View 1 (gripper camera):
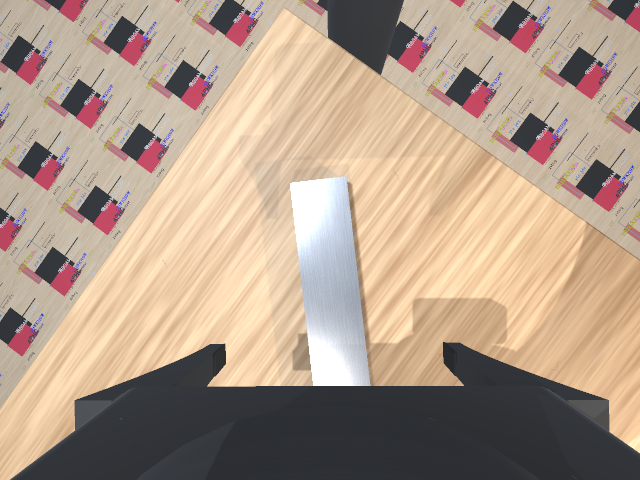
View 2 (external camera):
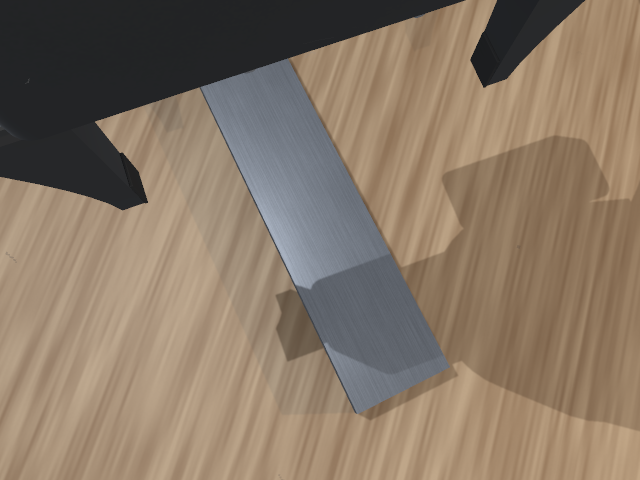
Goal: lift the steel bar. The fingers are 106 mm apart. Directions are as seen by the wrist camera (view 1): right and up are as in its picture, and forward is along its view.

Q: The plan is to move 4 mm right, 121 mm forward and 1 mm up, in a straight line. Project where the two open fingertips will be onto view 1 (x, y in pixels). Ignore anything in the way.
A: [271, 303] and [394, 302]

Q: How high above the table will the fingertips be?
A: -9 mm

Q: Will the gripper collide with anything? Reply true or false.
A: true

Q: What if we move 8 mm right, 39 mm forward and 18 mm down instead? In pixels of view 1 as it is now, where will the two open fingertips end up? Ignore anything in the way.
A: [256, 361] and [431, 360]

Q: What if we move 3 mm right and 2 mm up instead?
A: [231, 349] and [449, 348]
